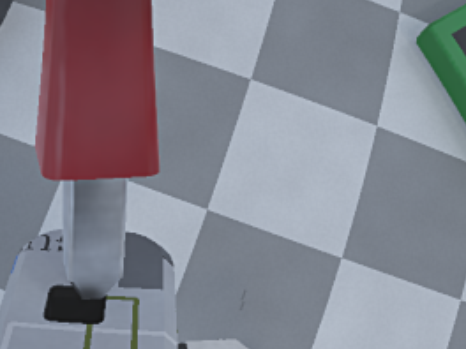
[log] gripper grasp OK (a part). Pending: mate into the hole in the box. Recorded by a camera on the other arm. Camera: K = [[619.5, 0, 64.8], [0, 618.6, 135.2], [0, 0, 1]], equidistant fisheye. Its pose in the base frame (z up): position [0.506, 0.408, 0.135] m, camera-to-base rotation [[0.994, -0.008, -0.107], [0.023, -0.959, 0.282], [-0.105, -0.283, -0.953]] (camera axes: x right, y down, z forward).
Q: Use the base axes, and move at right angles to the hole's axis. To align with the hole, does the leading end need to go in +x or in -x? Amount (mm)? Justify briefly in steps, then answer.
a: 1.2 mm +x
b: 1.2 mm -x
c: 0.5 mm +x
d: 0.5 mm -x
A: Move right ≈ -1.3 mm, along [1.00, 0.01, -0.08]
Move away from the camera ≈ -0.9 mm, along [-0.06, 0.64, -0.77]
x: -1.3 × 1.0 + -0.9 × -0.06 = -1.2 mm
Final answer: b

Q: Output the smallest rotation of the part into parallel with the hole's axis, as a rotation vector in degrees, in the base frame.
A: [4, 0, 0]

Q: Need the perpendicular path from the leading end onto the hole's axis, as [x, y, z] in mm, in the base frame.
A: [-1.2, -0.6, 0.8]

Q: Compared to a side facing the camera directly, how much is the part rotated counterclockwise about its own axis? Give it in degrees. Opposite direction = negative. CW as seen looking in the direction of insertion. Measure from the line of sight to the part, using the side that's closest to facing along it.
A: 10

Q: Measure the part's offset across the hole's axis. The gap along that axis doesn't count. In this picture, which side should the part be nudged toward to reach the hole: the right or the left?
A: It should be nudged toward the left.

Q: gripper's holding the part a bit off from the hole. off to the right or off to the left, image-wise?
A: to the right

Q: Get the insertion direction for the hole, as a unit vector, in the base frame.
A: [-0.04, -0.77, -0.64]

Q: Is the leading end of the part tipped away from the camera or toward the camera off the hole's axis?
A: Toward

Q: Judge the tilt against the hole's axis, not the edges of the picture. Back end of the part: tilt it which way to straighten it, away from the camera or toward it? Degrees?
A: Toward the camera, 4°

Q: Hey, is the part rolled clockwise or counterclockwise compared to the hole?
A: Counterclockwise

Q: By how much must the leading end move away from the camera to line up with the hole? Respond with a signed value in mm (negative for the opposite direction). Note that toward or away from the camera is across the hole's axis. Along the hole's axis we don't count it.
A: -0.9

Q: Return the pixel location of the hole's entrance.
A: x=75, y=303

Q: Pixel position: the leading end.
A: x=91, y=292

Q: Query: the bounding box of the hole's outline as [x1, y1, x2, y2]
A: [43, 285, 106, 324]

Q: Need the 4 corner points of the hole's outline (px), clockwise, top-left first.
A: x=51, y=285, x=106, y=288, x=102, y=324, x=43, y=320

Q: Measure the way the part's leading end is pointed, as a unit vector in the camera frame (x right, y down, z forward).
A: [0.00, 0.95, 0.32]

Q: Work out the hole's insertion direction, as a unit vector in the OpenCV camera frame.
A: [0.01, 0.92, 0.40]

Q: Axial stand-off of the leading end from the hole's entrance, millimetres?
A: 0.5 mm

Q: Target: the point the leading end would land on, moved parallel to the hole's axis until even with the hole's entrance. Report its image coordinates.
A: x=91, y=297

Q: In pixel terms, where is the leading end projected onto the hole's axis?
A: x=75, y=299
